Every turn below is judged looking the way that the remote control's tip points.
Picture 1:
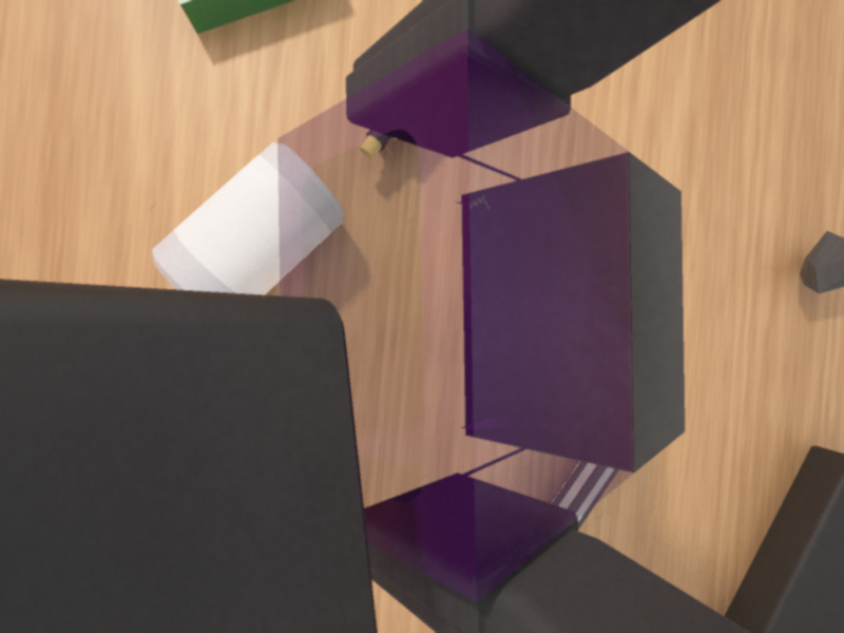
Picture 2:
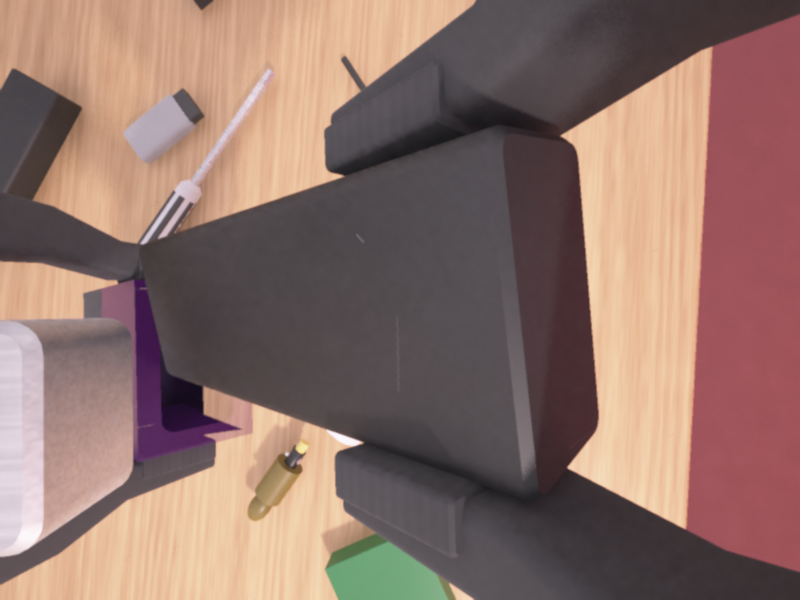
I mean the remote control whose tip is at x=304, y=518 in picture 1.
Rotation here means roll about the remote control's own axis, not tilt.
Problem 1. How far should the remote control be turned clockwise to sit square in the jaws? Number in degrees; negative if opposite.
11
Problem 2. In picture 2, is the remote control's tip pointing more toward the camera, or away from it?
Away
